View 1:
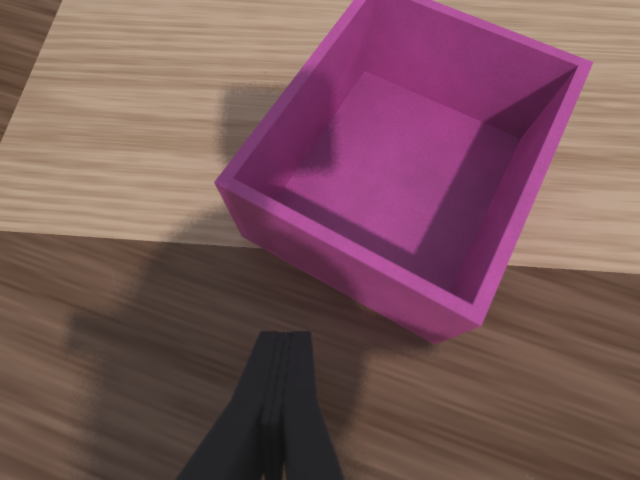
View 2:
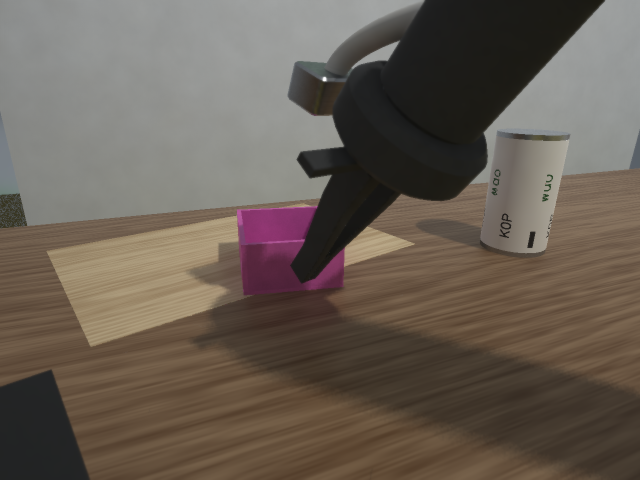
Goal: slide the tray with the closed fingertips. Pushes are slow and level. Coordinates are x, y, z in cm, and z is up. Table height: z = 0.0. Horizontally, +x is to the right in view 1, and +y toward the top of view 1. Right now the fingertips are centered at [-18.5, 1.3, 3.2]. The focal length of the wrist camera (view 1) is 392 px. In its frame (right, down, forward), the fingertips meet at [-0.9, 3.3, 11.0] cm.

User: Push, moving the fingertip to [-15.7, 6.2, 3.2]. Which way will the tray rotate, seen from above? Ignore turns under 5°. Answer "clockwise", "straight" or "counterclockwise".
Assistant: straight

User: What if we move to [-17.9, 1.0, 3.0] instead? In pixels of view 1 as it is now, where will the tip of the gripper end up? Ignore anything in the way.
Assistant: [309, 369]

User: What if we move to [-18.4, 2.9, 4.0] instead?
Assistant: [288, 295]
